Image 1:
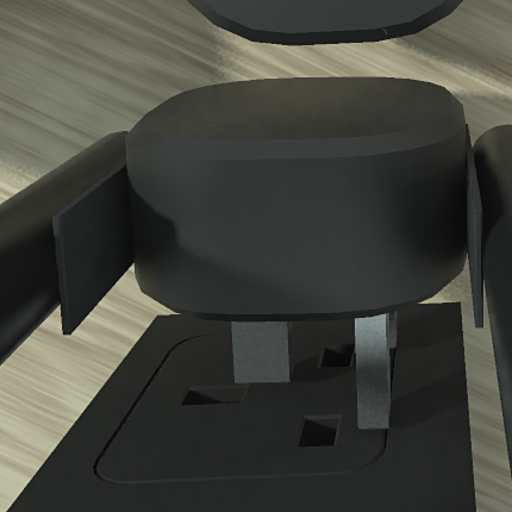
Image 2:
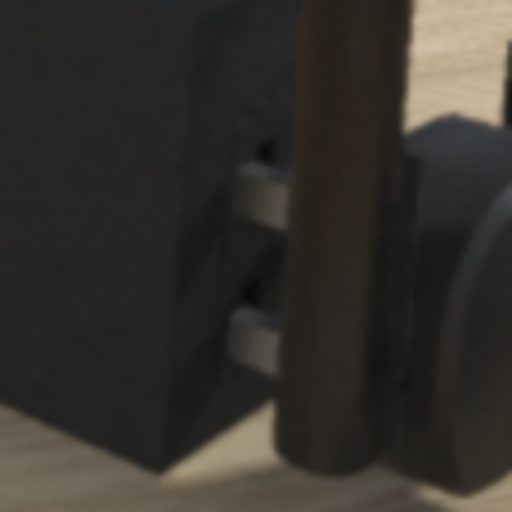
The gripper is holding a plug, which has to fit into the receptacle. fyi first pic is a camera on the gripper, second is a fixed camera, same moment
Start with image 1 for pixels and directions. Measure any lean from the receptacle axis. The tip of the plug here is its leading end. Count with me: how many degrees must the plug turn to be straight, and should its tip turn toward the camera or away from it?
2 degrees, toward the camera.
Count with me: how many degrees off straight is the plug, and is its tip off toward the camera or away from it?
2 degrees, away from the camera.
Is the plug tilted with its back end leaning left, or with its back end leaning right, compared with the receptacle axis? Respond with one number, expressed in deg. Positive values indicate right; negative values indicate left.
1
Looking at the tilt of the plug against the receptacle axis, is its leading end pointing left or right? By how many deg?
left, 1°
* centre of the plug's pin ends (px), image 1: (315, 377)
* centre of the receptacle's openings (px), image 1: (264, 392)
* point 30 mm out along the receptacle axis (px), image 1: (250, 194)
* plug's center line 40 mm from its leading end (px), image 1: (305, 112)
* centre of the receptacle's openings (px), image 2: (294, 215)
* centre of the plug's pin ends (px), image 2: (275, 238)
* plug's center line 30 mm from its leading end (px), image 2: (460, 301)
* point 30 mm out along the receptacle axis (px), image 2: (478, 281)
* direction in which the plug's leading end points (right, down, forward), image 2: [-0.77, -0.24, 0.60]
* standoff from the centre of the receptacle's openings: 1.8 mm
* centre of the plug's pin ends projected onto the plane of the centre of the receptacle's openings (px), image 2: (265, 234)
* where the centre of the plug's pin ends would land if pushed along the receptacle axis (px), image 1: (316, 389)
